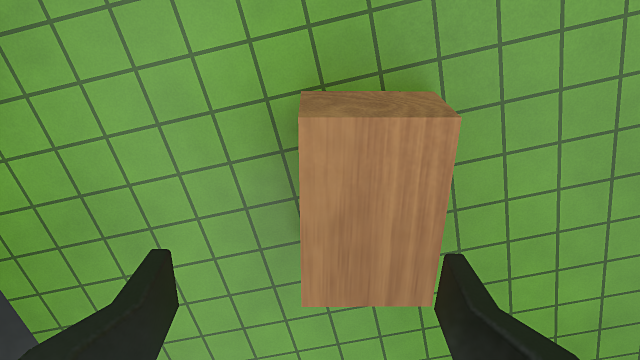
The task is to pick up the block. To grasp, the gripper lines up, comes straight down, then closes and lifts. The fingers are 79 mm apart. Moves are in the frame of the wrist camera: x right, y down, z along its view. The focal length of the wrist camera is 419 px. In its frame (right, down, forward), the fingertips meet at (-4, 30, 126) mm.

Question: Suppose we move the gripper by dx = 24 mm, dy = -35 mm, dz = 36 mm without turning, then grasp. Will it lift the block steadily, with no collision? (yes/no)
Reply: yes

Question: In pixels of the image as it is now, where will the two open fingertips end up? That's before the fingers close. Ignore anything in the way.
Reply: (271, 166) and (474, 170)

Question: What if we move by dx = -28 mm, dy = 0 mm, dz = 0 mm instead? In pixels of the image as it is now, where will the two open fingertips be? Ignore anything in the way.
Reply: (81, 279) and (346, 283)

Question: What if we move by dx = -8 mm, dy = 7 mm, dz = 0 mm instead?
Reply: (148, 303) and (412, 306)

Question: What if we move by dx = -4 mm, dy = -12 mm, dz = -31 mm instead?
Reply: (111, 257) and (459, 263)

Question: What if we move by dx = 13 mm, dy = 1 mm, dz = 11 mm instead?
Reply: (228, 273) and (470, 277)

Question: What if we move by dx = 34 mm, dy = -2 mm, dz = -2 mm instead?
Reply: (287, 276) and (554, 280)
